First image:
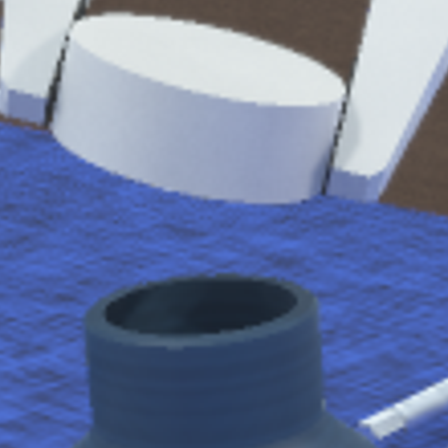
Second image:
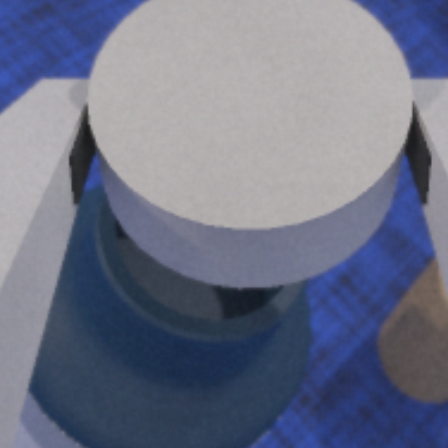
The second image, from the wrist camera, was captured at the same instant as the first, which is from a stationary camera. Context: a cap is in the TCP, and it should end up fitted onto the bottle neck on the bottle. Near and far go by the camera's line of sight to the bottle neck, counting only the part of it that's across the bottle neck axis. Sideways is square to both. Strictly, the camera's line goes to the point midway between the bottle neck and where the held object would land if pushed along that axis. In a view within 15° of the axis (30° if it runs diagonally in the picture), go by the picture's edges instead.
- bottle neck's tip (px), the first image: [200, 306]
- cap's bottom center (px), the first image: [187, 156]
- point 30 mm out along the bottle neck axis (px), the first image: [184, 104]
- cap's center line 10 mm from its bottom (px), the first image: [202, 89]
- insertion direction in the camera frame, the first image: [0.06, 0.93, 0.36]
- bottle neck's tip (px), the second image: [207, 232]
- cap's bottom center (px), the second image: [250, 155]
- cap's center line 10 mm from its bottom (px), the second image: [250, 110]
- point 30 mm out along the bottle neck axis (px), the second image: [265, 121]
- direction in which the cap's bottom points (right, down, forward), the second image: [0.00, 0.60, 0.80]
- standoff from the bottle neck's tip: 22.4 mm
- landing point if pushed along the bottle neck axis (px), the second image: [208, 233]
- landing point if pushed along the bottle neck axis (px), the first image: [199, 305]
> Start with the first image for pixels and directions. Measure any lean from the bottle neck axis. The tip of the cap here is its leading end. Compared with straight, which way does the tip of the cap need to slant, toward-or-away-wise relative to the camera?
Toward the camera
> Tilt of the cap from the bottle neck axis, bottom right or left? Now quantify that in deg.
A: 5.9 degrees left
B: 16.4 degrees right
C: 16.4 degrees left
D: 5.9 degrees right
C
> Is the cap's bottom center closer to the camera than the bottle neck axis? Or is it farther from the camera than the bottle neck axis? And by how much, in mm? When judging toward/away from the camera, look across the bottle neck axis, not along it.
0.3 mm farther
